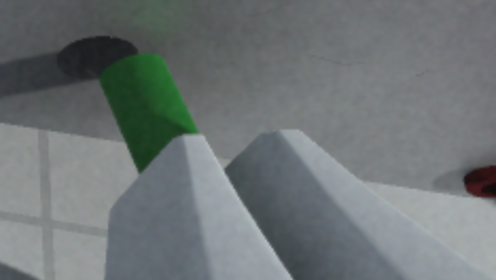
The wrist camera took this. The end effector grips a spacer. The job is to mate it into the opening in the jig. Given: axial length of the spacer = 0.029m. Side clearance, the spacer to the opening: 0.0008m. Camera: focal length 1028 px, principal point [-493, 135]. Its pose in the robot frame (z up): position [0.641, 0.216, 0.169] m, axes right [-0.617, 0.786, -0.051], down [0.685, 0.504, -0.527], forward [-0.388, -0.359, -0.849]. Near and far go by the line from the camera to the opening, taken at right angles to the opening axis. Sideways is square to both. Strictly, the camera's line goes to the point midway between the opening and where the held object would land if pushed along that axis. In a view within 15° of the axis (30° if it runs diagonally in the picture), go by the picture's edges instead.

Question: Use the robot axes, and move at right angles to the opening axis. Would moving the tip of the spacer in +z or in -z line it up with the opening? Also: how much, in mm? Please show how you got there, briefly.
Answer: Move right ≈ -3.1 mm, along [-0.38, 0.82, 0.43]
Move away from the camera ≈ -0.3 mm, along [-0.18, 0.39, -0.90]
z: -3.1 × 0.43 + -0.3 × -0.9 = -1.1 mm
=> 1.1 mm -z

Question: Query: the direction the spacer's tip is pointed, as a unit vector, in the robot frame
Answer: [-0.76, -0.64, -0.02]

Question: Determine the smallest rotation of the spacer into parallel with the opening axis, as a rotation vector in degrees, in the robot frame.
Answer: [-1, 1, -15]

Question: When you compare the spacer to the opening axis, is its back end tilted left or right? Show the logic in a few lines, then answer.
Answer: Tip at [131, 71]
10 mm back along its center line: [167, 151]
If it were straight, that would be at [138, 150]
The difference has a component of 28.9 px right
At about 11.69 px/mm, that's 28.9 / 11.69 = 2.5 mm
Its back end leans asin(2.5 / 10) = 14° that way, so its tip points left
=> right

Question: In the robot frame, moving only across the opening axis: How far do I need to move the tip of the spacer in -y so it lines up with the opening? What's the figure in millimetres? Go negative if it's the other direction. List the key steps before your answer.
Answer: Move right ≈ -3.1 mm, along [-0.38, 0.82, 0.43]
Move away from the camera ≈ -0.3 mm, along [-0.18, 0.39, -0.90]
y: -3.1 × 0.82 + -0.3 × 0.39 = -2.7 mm
=> 2.7

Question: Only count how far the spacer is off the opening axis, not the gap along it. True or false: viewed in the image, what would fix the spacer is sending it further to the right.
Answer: False

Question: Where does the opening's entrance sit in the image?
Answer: [96, 58]

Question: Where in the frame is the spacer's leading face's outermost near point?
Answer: [131, 55]

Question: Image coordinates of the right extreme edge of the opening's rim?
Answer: [138, 54]

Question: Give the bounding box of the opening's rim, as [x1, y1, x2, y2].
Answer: [56, 36, 138, 79]

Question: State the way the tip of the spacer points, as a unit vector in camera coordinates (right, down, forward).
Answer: [-0.03, -0.84, 0.55]

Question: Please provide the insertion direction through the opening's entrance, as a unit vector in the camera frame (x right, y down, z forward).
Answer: [0.23, -0.83, 0.50]

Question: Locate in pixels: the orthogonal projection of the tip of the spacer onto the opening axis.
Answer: [97, 72]

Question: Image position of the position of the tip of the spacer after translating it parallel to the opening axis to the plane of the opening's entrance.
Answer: [129, 57]
